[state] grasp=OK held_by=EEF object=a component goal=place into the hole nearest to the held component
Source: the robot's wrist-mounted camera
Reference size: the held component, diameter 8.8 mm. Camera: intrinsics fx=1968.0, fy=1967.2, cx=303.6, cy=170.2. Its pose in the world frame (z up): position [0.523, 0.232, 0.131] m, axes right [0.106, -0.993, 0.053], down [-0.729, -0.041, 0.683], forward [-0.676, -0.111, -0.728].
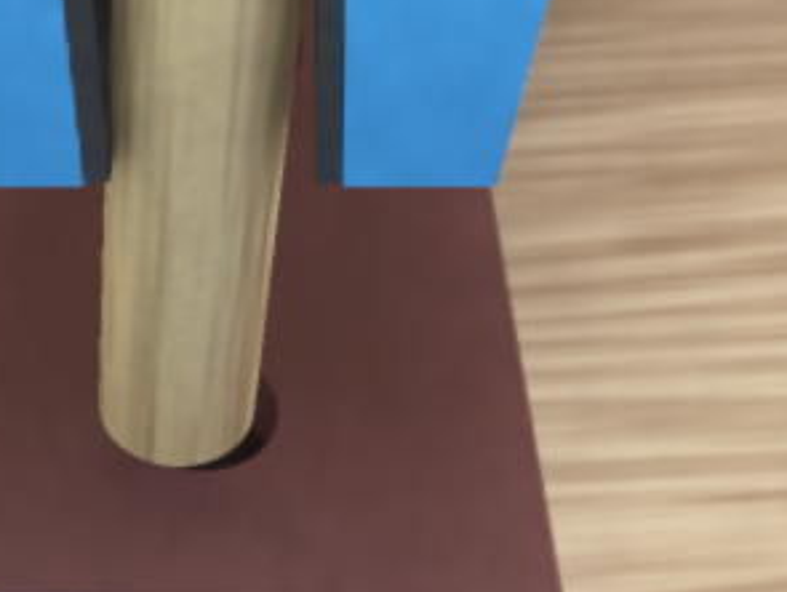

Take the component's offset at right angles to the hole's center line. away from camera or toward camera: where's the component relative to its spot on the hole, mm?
toward camera, 2.8 mm
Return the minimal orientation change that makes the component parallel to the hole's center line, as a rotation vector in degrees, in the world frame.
[0, 2, -1]
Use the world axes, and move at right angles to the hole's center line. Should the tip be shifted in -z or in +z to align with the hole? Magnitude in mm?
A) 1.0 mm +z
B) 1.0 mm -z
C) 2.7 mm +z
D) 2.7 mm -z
D
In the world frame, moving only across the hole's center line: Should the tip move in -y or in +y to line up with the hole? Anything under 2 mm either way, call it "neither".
neither
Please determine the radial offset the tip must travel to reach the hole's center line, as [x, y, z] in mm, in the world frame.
[0.0, -1.6, -2.7]
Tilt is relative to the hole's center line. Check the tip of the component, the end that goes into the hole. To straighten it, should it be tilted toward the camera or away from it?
Toward the camera
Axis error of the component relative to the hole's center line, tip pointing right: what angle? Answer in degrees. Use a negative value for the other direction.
1
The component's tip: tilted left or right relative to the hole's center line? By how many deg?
Right, 1°
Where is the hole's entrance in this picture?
(199, 408)
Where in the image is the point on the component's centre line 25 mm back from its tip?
(201, 78)
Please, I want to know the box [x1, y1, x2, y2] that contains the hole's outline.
[121, 349, 278, 470]
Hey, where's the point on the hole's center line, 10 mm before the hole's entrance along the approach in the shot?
(212, 292)
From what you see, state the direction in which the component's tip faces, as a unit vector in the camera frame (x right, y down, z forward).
[-0.09, 0.71, 0.70]
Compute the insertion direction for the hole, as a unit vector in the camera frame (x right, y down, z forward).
[-0.11, 0.73, 0.68]
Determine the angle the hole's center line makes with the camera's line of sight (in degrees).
40°
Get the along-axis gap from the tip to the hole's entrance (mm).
3.6 mm
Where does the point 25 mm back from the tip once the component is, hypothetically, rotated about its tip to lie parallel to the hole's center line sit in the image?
(209, 66)
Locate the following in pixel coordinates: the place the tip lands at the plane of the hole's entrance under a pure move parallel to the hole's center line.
(173, 443)
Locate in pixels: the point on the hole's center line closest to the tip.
(204, 368)
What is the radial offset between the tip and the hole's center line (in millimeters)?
3.1 mm
